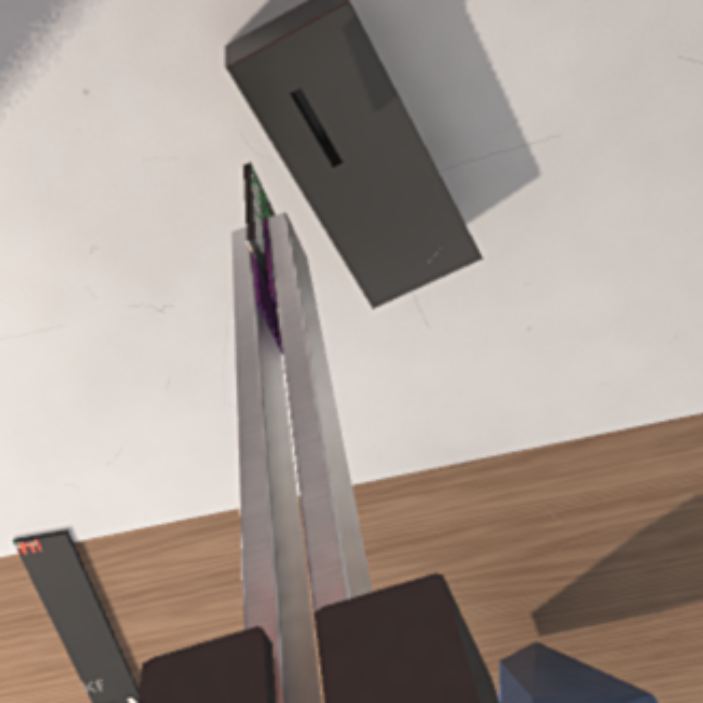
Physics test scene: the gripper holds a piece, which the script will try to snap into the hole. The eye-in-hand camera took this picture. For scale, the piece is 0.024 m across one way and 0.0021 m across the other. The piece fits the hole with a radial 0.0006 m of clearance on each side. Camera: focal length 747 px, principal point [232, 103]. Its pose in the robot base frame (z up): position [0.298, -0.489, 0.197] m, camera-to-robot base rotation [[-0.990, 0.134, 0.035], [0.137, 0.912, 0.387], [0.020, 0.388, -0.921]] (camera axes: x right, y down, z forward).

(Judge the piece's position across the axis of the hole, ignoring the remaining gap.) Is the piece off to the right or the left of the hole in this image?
The left
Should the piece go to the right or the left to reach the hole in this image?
The right
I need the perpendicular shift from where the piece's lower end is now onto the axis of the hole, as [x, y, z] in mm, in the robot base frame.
[-15.8, -6.9, 0.0]
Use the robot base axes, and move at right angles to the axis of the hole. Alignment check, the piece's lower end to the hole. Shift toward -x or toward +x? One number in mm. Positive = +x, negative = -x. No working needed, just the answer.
-15.8
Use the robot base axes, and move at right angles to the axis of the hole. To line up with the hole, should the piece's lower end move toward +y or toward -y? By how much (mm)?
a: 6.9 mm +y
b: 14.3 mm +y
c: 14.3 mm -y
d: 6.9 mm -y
d
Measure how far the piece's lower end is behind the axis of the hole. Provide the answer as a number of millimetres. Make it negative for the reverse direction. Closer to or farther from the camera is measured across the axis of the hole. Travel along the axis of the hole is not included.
5.7
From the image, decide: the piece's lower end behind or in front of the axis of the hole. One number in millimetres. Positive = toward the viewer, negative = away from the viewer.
-5.7
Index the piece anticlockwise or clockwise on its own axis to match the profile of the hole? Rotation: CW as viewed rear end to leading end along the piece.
anticlockwise
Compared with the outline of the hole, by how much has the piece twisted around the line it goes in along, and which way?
Clockwise, 6°.
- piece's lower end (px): [266, 203]
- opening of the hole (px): [317, 128]
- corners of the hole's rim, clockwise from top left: [289, 93], [300, 87], [343, 162], [332, 168]
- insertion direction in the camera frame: [-0.02, -0.39, 0.92]
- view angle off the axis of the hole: 26°
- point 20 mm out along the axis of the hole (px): [327, 164]
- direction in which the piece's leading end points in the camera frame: [-0.01, -0.40, 0.92]
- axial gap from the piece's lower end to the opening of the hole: 22.9 mm
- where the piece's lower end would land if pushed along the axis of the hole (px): [260, 159]
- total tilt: 1°
